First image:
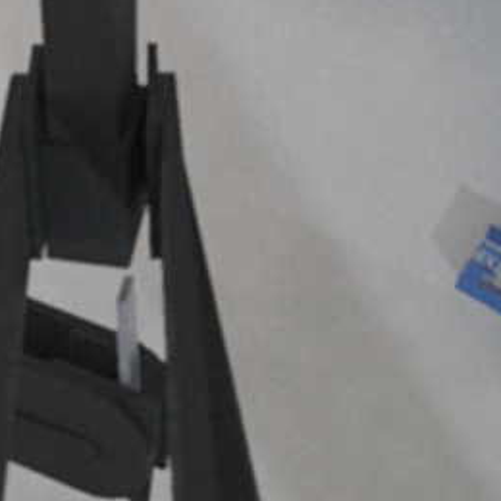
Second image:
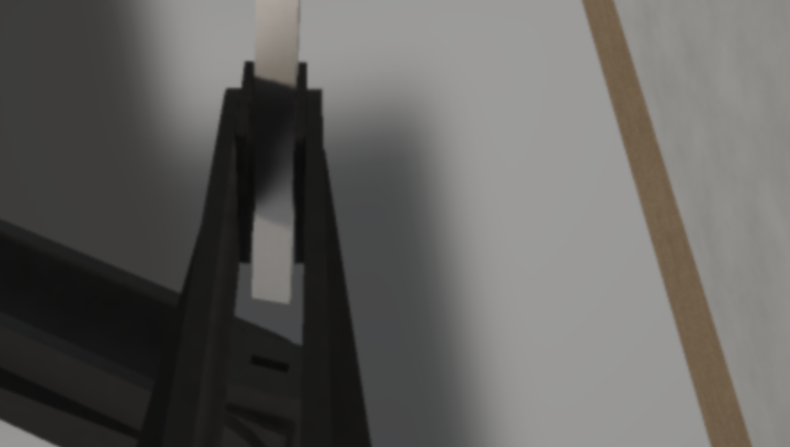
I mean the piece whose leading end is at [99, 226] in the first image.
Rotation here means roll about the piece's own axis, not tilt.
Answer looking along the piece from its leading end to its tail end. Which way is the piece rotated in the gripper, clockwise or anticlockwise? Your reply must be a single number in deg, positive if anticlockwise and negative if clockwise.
11
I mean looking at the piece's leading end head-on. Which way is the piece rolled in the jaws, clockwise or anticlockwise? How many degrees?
anticlockwise, 11°
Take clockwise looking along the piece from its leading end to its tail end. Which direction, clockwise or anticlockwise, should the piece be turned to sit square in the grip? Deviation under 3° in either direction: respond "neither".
clockwise
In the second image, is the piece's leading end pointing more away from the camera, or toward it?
toward
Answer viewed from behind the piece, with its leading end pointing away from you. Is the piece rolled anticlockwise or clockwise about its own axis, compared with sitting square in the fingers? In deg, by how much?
clockwise, 11°
